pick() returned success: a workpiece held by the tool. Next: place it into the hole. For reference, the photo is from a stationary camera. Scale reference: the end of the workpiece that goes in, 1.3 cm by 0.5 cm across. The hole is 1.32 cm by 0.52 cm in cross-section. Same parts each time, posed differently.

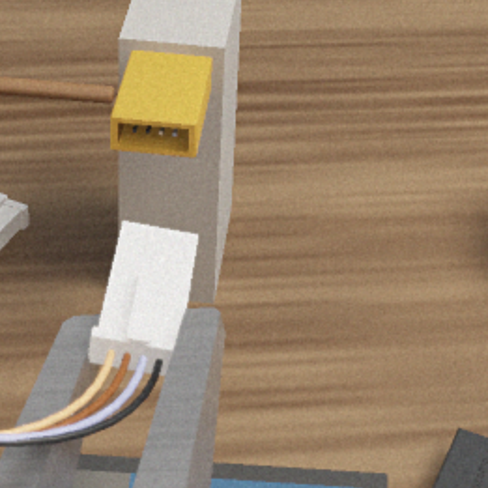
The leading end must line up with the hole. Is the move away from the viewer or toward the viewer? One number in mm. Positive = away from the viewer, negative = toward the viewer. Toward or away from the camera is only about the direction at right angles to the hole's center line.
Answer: -1.7

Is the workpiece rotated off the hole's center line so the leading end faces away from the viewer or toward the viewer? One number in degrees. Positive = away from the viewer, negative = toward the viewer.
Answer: 1

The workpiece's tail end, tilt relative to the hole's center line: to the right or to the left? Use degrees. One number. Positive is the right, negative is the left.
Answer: 1

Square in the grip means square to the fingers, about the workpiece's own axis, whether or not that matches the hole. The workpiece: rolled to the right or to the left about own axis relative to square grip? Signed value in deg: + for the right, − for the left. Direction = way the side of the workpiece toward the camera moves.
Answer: 20

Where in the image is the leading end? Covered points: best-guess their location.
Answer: (158, 238)

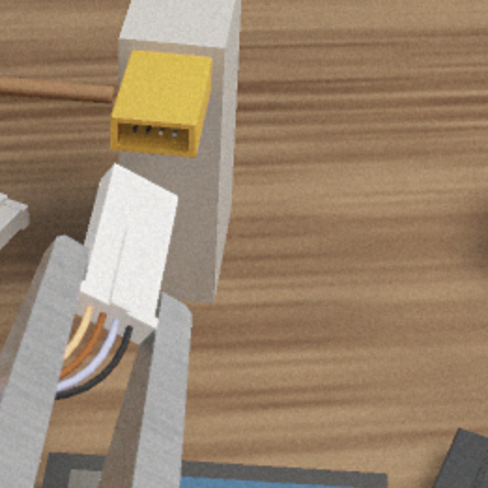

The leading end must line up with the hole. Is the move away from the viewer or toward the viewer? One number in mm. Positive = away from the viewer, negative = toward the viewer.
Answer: 0.0

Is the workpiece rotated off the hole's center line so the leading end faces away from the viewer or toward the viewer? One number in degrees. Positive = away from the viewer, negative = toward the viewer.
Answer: -9

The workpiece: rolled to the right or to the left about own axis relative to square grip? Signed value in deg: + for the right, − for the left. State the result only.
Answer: 0

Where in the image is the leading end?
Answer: (139, 186)
